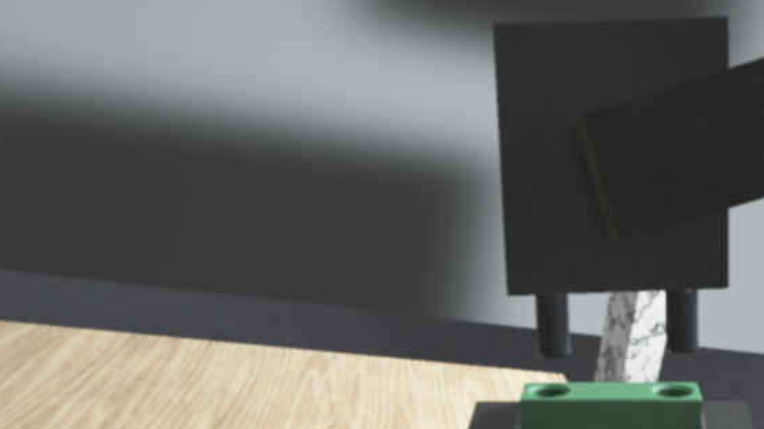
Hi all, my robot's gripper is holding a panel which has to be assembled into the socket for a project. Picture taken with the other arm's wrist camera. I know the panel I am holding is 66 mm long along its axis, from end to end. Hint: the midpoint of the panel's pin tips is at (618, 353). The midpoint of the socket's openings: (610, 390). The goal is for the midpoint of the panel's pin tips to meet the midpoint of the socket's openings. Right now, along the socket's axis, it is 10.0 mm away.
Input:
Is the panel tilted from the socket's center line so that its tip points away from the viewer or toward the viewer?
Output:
Toward
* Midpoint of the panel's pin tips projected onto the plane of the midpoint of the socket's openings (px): (618, 397)
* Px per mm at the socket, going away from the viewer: 1.4
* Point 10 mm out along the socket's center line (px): (610, 347)
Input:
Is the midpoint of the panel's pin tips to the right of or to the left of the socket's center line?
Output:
Right
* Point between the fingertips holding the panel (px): (594, 174)
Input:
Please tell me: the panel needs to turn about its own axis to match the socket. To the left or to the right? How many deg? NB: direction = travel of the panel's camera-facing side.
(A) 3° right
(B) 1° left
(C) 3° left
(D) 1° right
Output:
C
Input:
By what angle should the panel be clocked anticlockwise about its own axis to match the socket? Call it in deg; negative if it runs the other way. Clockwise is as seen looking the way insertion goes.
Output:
-3
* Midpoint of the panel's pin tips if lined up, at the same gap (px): (610, 347)
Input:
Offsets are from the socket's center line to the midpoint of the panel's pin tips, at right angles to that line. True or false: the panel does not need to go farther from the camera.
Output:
False
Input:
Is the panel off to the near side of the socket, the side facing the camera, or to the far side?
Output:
near
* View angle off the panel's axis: 81°
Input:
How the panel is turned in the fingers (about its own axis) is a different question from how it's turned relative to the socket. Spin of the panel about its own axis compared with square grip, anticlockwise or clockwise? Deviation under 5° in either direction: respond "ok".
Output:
ok
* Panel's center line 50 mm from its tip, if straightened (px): (619, 109)
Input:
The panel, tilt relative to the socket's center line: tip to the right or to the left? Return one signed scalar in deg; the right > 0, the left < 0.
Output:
+2
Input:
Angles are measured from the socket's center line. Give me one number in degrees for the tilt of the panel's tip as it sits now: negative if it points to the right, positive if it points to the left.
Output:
-2°
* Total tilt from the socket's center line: 7°
